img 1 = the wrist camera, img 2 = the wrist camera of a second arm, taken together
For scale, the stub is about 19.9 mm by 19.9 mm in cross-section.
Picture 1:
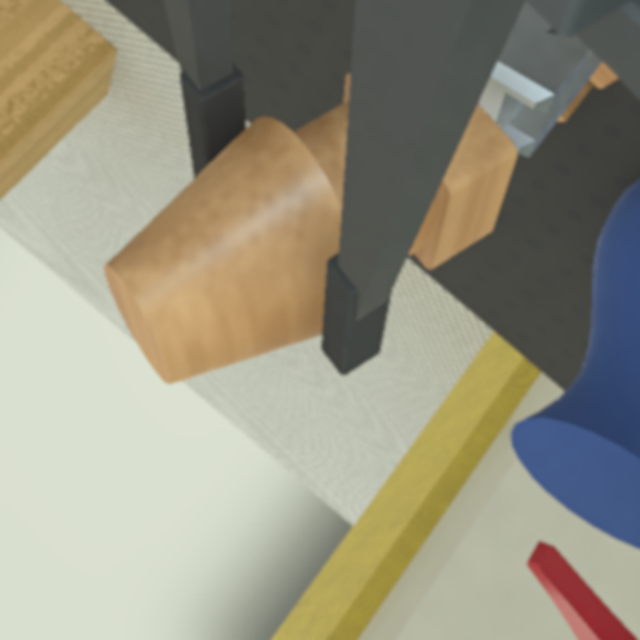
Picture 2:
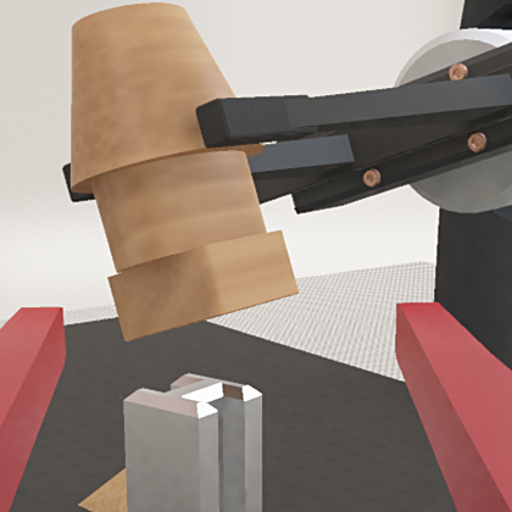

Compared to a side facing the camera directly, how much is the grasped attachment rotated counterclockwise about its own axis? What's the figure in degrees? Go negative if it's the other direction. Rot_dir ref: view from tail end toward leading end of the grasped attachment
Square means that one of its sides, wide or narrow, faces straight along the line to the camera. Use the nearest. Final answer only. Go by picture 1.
25
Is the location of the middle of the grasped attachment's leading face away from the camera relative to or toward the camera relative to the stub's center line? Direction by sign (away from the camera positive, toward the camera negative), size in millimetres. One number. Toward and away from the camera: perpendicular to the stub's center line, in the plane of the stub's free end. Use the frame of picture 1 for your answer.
-6.3
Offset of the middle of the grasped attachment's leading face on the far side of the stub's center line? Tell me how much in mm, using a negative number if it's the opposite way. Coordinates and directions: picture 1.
-6.3
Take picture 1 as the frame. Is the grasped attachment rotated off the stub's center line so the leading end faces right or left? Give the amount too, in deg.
18° right
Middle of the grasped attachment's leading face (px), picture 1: (454, 137)
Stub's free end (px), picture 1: (488, 106)
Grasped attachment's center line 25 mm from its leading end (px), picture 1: (334, 208)
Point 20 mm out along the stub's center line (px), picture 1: (427, 182)
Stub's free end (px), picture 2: (192, 387)
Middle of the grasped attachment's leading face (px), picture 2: (213, 317)
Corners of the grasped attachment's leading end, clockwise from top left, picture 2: (121, 343), (205, 319), (303, 292), (221, 315)
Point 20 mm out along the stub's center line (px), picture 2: (191, 291)
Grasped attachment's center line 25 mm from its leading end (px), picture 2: (180, 199)
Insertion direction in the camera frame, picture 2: [0.01, 0.97, 0.22]
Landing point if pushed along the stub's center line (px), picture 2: (214, 381)
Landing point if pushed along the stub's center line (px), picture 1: (495, 85)
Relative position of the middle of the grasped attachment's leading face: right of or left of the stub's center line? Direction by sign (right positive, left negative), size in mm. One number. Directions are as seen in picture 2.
4.3
